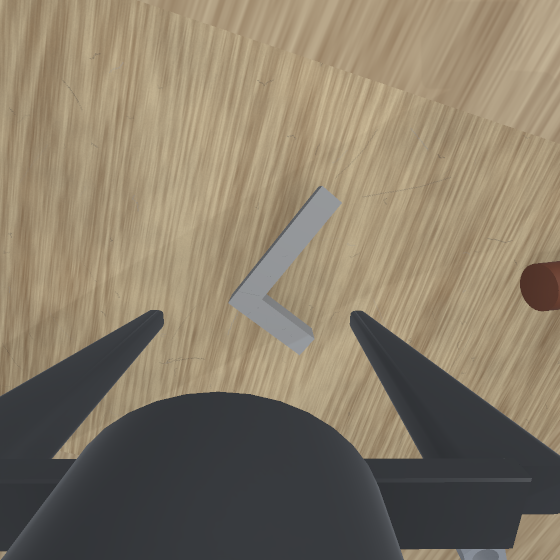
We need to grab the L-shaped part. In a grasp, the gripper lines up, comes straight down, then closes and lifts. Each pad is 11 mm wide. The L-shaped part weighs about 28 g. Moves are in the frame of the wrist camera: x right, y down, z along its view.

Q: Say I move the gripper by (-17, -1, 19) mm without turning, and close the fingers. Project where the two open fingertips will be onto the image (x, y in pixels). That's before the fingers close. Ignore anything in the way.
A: (147, 312) and (315, 313)

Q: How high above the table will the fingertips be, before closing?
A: 19 mm

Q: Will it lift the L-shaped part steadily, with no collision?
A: No.

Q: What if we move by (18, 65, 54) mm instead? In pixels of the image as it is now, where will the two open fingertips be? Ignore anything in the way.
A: (216, 399) and (357, 399)

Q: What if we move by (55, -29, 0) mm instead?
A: (264, 264) and (450, 265)

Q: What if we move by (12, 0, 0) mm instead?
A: (185, 318) and (371, 318)

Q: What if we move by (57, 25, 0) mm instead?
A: (268, 364) and (453, 364)

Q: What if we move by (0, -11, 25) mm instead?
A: (178, 295) and (341, 295)

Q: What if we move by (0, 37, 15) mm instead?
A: (173, 377) and (344, 377)
